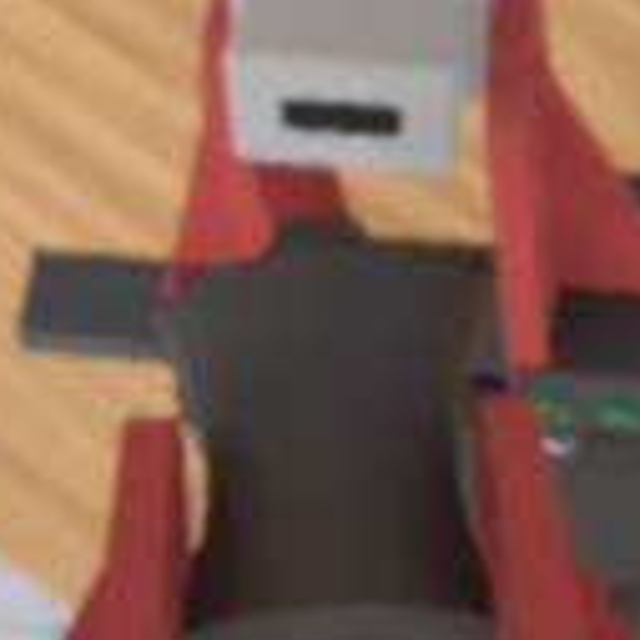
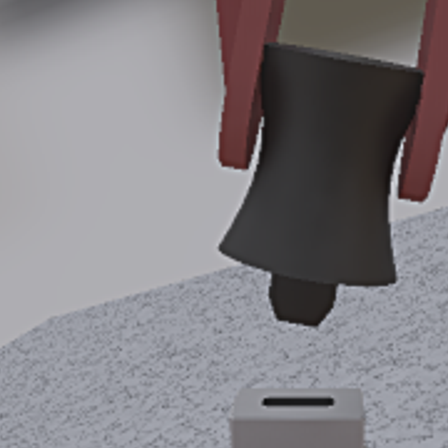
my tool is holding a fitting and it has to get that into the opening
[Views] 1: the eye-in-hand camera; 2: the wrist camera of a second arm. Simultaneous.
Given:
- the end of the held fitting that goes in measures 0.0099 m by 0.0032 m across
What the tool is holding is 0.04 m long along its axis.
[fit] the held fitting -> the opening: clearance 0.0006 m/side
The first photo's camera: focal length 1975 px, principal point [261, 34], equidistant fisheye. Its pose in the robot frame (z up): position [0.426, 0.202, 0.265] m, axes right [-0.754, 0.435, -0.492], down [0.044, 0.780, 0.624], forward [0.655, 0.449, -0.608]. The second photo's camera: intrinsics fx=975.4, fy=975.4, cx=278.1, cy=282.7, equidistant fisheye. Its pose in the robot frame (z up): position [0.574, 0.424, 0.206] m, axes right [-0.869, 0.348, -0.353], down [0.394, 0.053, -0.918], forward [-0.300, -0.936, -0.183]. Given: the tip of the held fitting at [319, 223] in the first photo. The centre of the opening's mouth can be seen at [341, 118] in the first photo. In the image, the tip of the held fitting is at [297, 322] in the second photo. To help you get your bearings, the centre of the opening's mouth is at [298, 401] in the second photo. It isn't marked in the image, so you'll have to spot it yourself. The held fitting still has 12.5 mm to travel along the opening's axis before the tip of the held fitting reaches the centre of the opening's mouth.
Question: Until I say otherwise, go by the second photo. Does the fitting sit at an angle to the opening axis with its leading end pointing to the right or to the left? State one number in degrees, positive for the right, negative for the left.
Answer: -11
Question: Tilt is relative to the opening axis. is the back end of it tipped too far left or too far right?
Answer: right
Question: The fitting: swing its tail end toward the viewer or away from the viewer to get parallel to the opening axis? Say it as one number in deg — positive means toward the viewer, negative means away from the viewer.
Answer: -4
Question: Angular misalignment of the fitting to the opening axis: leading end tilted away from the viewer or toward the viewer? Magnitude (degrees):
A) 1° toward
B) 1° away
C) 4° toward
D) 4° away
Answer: D
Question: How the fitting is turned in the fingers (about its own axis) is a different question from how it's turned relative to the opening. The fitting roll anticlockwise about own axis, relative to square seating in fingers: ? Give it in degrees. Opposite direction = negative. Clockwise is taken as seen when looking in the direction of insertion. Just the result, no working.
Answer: 0
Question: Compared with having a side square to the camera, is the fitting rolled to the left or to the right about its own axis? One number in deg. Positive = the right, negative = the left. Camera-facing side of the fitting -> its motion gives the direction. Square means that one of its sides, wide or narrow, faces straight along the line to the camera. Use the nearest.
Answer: -1
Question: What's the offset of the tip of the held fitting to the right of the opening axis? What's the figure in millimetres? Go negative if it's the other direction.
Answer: 0
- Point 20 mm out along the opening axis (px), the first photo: [305, 295]
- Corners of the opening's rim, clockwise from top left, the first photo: [277, 96], [403, 105], [404, 139], [280, 130]
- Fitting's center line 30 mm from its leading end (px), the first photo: [334, 542]
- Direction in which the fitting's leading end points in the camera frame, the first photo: [-0.02, -0.73, 0.68]
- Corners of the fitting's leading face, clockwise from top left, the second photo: [276, 316], [318, 323], [317, 328], [275, 320]
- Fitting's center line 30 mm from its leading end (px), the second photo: [332, 124]
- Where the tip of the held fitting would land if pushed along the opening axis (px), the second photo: [298, 401]
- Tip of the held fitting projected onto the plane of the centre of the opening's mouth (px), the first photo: [341, 115]
